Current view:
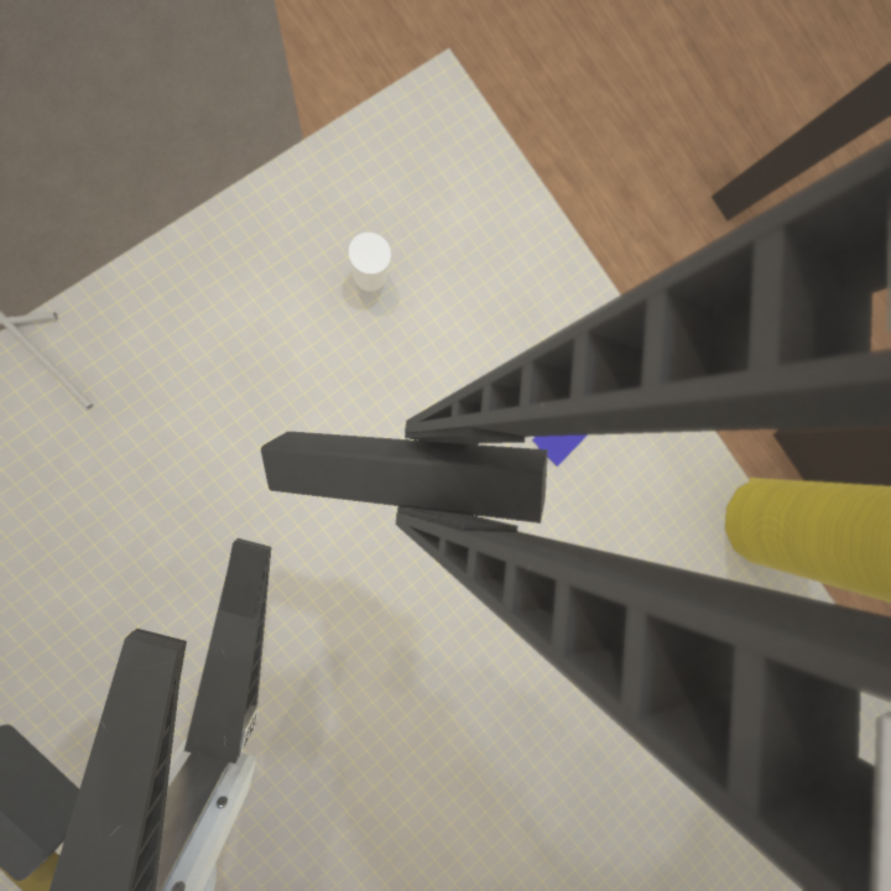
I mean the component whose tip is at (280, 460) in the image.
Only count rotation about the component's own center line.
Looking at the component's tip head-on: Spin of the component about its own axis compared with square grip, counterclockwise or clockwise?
clockwise

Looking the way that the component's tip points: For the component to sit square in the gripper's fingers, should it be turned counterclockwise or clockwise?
clockwise

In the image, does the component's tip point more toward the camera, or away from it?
away
